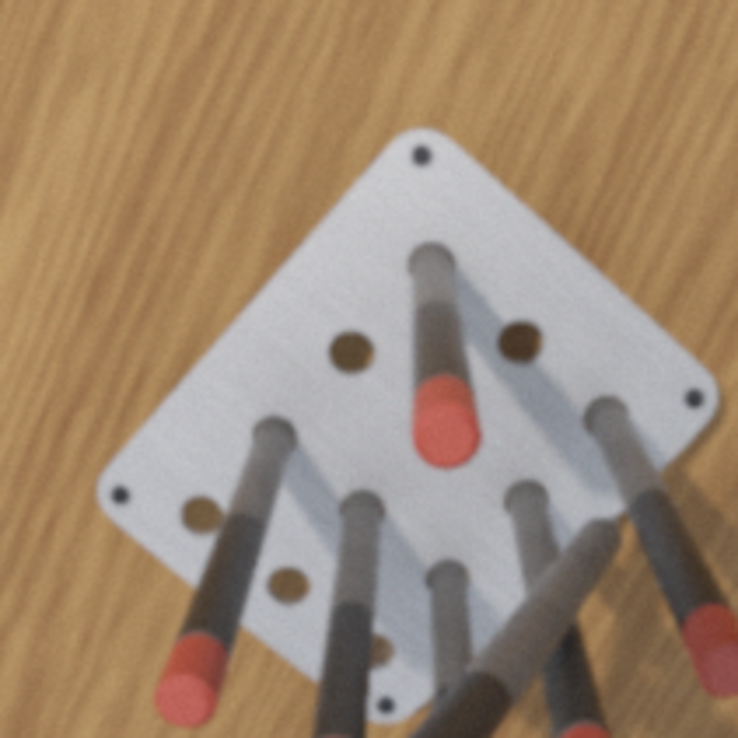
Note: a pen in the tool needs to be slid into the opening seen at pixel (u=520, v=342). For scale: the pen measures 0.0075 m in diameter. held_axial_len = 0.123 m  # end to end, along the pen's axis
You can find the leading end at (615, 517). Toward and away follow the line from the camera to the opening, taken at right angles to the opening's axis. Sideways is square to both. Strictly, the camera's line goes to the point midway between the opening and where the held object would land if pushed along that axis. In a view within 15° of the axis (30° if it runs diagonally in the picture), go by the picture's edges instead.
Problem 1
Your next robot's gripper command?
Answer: Swing the pen's back end 19° to the right and 12° away from the viewer, pivoting on its leading end. Move the pen 4.4 mm to the left and 26.8 mm toward the viewer. Then push it straight in.
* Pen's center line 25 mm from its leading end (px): (579, 567)
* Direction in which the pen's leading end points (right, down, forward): [0.43, -0.08, 0.90]
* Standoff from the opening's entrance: 30.2 mm
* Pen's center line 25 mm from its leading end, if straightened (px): (641, 580)
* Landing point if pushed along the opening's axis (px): (591, 458)
